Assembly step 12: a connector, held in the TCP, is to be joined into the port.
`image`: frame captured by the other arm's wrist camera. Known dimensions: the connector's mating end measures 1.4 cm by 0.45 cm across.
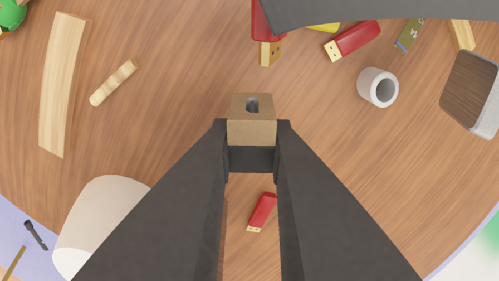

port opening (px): (252, 104)
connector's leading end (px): (269, 61)
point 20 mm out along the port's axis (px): (252, 53)
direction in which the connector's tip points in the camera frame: [0.00, 0.79, 0.61]
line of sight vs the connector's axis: 72°
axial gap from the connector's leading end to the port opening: 16.7 mm
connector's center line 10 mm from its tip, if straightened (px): (270, 34)
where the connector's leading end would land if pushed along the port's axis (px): (267, 103)
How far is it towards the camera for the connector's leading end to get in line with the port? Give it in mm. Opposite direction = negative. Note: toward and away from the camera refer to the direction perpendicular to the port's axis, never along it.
1.9
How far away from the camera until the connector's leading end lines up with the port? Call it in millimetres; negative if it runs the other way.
-1.9
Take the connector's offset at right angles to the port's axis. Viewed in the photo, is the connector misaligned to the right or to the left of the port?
Right
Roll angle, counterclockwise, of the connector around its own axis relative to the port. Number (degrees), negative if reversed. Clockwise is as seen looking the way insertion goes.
-22
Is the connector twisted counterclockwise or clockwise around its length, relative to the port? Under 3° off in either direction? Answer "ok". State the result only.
clockwise
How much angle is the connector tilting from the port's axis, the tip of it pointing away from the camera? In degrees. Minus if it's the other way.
5
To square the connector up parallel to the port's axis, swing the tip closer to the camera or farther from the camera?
closer
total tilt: 5°
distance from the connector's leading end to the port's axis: 6.1 mm
